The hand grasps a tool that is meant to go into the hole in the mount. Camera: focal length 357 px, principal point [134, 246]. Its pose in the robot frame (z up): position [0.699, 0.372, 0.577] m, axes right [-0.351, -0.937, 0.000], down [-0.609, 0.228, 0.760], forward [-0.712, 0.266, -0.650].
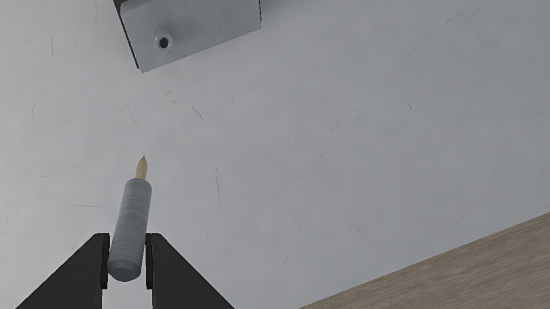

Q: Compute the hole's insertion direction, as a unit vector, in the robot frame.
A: [0.00, 0.00, -1.00]

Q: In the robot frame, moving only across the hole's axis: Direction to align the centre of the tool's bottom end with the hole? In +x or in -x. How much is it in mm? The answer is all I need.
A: +x, 13.1 mm

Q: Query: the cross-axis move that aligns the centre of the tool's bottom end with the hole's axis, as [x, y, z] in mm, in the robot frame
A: [13.1, -18.3, 0.0]

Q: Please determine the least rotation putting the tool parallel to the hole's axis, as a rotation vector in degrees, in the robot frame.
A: [6, -3, 0]

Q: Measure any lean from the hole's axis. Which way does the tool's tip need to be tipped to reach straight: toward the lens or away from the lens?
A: Toward the lens, by 1.7°.

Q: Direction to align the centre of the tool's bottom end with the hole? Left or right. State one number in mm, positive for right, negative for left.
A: +14.7

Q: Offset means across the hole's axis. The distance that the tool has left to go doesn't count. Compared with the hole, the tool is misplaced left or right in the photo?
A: Left

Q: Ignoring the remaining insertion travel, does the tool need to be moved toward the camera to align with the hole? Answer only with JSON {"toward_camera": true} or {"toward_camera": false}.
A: {"toward_camera": true}

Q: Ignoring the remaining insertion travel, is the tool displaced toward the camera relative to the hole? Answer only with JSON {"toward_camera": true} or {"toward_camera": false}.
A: {"toward_camera": false}

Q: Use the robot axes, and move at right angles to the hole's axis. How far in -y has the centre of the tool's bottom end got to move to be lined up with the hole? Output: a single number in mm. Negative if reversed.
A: +18.3
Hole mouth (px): [164, 43]
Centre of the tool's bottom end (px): [144, 156]
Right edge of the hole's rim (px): [168, 43]
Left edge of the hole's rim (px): [159, 44]
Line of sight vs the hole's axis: 20.2°
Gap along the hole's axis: 82.5 mm
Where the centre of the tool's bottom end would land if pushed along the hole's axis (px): [141, 76]
